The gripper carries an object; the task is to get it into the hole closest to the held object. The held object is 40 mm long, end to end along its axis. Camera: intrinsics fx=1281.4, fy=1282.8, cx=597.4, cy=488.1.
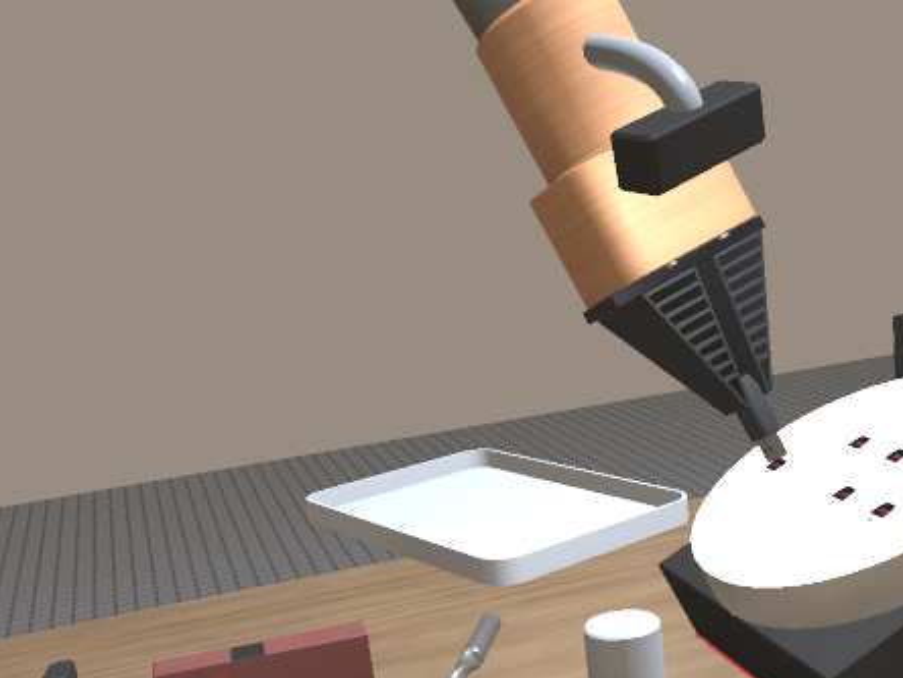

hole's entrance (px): (776, 464)
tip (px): (778, 457)
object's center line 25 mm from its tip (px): (752, 409)
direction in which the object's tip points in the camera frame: [0.49, 0.87, 0.11]
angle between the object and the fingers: 0.0°
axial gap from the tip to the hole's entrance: 2.9 mm
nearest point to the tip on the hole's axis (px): (774, 459)
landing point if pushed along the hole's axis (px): (781, 462)

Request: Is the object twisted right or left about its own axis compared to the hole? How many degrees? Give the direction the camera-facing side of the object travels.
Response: Can't tell exactly from this view: probably between 2.0° right and 55.0° right. A closer look or another angle would help.

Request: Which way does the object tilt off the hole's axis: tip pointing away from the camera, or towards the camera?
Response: towards

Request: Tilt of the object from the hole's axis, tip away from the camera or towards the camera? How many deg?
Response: towards, 16.0°
